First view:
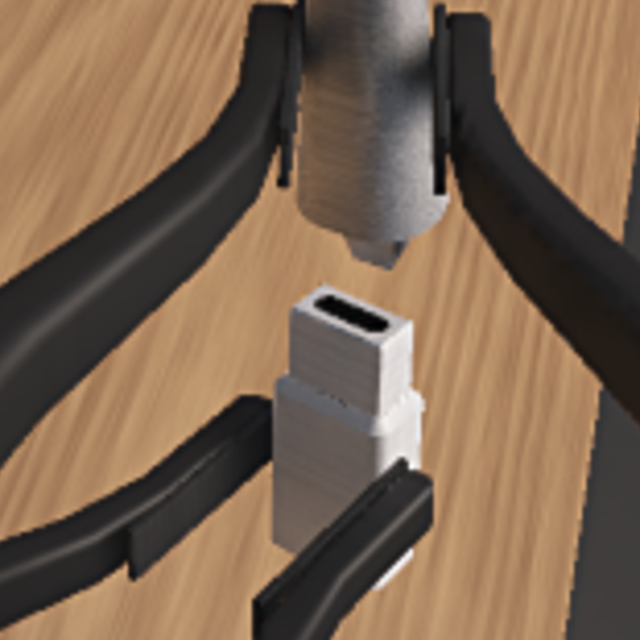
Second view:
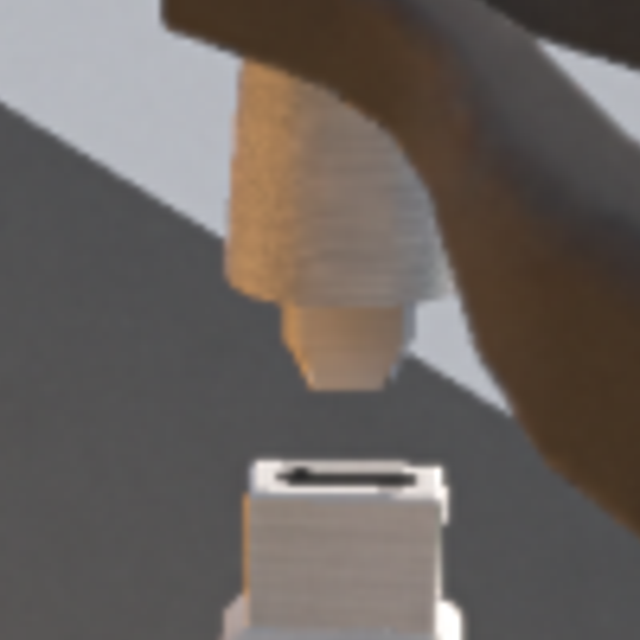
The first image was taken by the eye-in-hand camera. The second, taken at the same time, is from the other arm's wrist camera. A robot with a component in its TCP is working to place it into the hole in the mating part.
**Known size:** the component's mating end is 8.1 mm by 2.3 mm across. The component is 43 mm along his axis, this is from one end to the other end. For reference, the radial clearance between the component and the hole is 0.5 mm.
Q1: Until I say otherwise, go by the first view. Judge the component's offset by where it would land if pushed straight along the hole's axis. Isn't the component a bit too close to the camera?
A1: No

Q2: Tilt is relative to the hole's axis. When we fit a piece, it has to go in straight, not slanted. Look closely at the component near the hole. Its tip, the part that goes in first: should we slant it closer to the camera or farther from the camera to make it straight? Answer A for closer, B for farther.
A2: A

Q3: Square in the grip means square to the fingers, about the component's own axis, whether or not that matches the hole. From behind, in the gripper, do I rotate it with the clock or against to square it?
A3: against

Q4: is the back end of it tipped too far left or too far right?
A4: left

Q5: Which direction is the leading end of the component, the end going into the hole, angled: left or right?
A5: right

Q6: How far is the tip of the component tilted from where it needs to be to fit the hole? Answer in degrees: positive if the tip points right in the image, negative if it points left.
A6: +4°

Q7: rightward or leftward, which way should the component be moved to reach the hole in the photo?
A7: leftward
